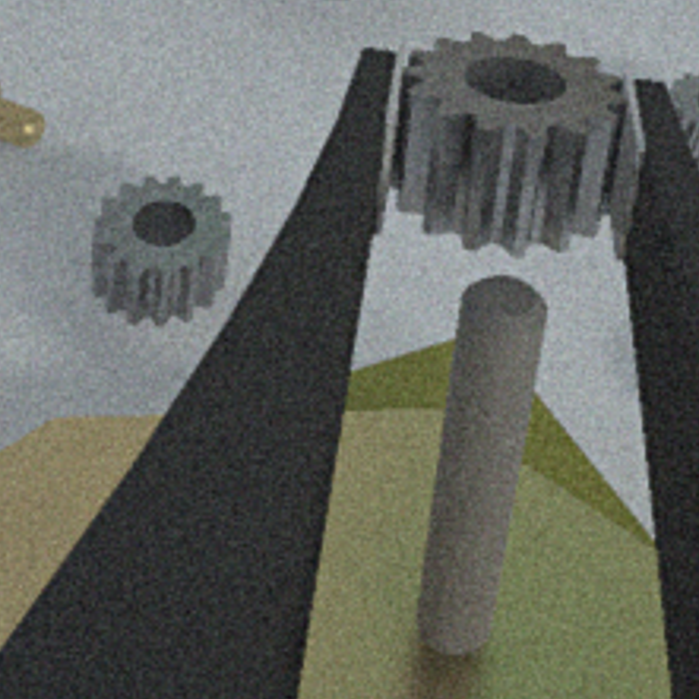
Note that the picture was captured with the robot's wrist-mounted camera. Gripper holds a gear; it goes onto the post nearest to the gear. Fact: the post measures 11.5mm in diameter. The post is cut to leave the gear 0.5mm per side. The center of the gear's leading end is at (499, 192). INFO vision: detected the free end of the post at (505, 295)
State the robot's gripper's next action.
Tilt the gear's back end 3.1 degrees toward the viewer, pivoting on its leading end. Move the gear 2.8 mm to the right. Then slide it straight on.
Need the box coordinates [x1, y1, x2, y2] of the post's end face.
[475, 274, 536, 316]
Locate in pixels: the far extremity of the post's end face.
(508, 275)
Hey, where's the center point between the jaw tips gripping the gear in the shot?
(507, 110)
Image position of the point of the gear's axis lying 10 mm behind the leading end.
(509, 121)
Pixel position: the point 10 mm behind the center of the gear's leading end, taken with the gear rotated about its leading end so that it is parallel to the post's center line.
(510, 123)
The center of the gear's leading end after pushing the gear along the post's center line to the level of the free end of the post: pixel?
(484, 293)
